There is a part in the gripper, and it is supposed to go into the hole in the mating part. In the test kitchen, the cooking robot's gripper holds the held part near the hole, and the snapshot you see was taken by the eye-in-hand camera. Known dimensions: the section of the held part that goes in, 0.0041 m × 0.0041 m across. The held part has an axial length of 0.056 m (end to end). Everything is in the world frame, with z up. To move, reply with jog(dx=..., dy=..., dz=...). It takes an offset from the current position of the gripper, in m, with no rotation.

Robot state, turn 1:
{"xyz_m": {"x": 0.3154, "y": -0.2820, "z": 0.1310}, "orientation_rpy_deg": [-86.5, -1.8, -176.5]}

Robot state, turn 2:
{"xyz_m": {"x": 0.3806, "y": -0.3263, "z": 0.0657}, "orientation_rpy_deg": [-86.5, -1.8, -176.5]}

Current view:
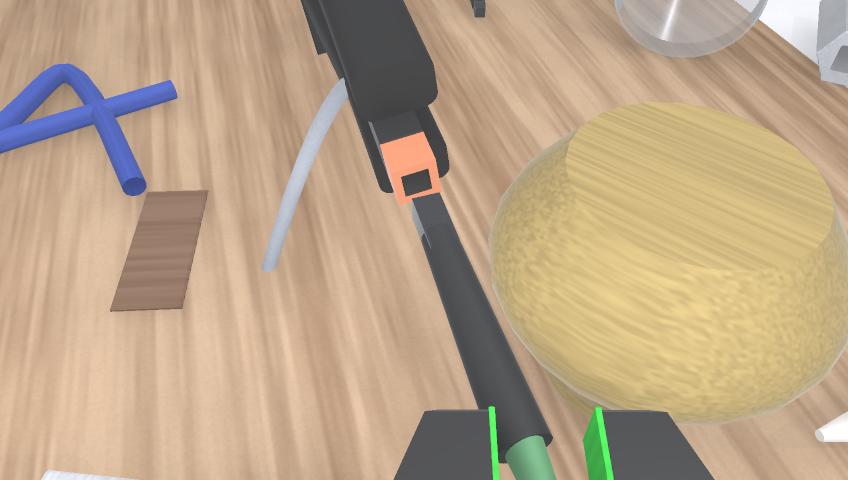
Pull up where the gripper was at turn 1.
{"x": 0.3154, "y": -0.2820, "z": 0.1310}
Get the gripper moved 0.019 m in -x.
jog(dx=-0.0190, dy=0.0000, dz=0.0000)
